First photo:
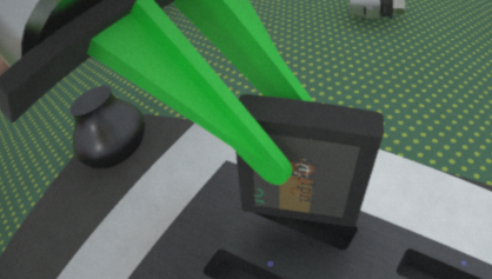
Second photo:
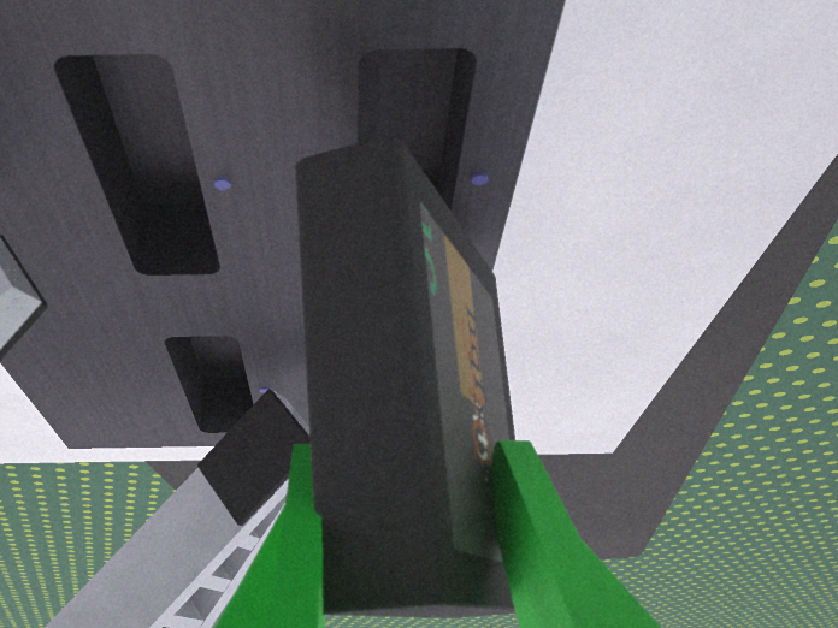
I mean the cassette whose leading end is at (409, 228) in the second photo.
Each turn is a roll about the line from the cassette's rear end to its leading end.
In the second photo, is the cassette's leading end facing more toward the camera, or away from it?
away
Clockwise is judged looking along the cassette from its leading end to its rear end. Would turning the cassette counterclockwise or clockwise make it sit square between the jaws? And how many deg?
counterclockwise, 22.2°
